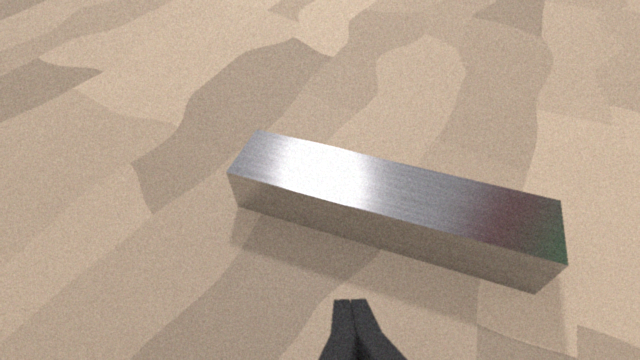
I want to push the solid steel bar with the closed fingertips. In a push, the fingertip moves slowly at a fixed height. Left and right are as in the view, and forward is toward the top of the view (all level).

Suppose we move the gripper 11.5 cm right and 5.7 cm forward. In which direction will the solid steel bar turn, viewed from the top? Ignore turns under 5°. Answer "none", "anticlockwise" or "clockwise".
anticlockwise
